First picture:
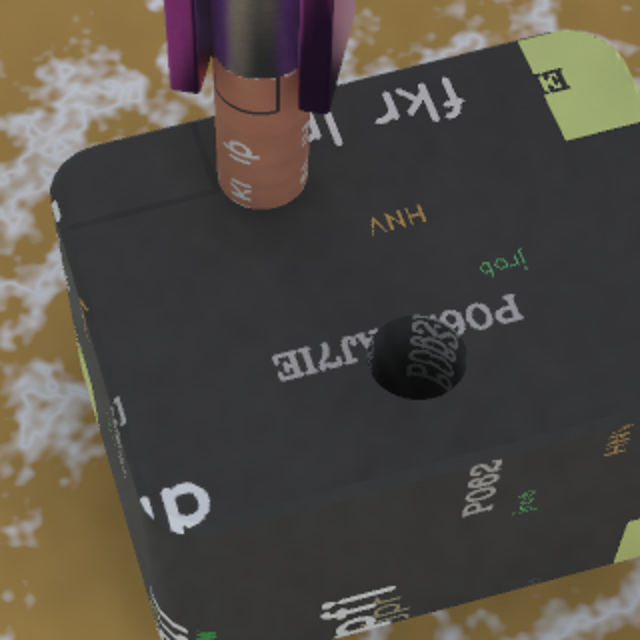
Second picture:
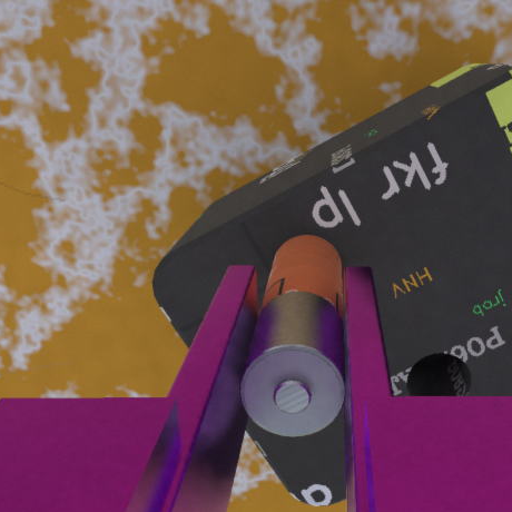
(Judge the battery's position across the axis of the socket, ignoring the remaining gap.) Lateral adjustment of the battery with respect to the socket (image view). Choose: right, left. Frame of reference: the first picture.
Right

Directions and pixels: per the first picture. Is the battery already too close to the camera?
No
